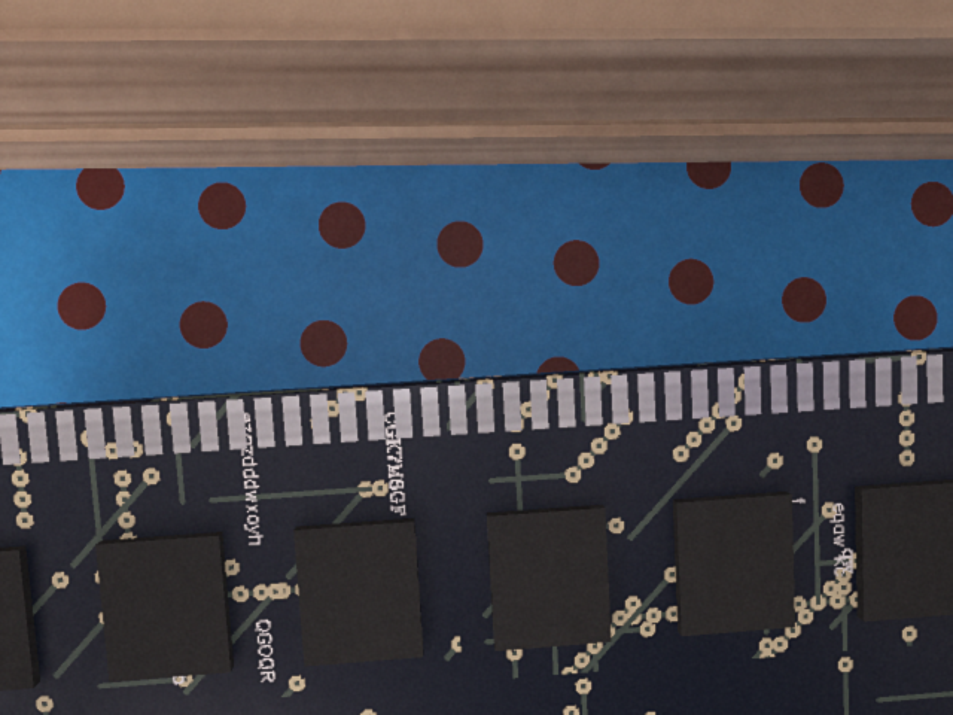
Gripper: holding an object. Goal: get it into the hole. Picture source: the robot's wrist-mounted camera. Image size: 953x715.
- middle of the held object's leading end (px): [487, 376]
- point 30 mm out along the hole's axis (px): [442, 558]

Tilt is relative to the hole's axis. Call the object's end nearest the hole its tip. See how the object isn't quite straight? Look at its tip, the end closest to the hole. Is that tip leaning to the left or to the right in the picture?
Left

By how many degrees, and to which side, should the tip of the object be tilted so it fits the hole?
2° to the right
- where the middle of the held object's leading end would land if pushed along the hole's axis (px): [482, 141]

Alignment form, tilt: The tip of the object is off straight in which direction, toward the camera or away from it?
The tip is off straight by 5° toward the camera.

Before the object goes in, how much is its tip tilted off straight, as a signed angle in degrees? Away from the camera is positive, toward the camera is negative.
-5°

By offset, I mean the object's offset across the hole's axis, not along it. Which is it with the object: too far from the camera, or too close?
Too far from the camera, 3.2 mm.
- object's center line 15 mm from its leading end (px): [499, 574]

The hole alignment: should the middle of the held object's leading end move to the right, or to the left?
left
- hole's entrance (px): [433, 129]
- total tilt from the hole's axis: 5 degrees
